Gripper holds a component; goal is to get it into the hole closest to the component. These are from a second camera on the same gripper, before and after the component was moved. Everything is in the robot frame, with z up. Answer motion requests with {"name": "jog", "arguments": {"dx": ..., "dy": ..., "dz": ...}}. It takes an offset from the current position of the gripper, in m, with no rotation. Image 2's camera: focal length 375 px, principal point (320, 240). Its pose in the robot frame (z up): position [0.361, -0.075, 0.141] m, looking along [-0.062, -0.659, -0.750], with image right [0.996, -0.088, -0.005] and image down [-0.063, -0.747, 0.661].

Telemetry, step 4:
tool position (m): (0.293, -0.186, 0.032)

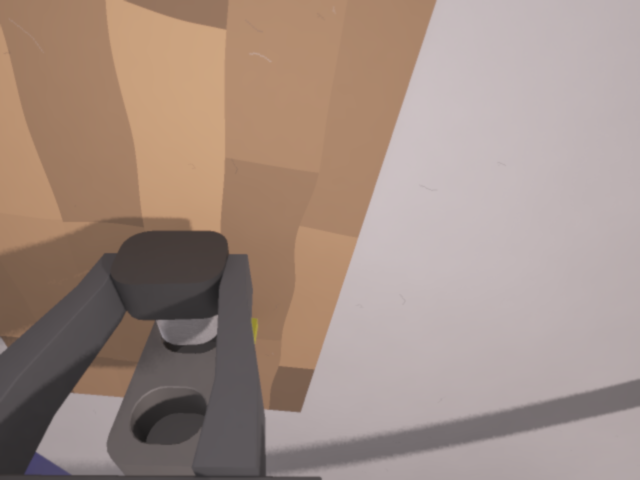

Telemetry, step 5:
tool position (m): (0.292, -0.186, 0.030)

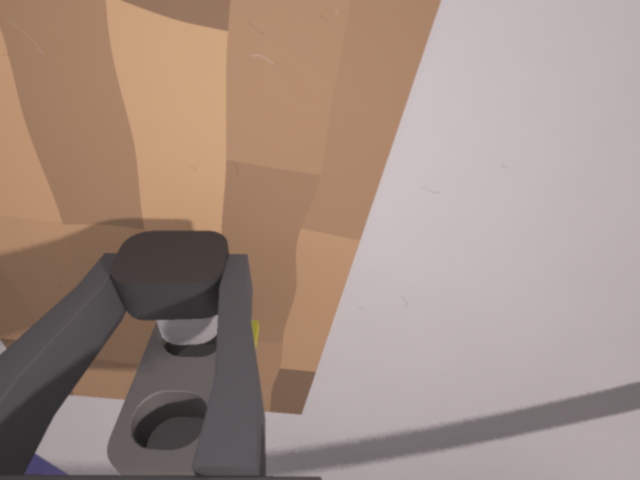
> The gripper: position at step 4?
(0.293, -0.186, 0.032)
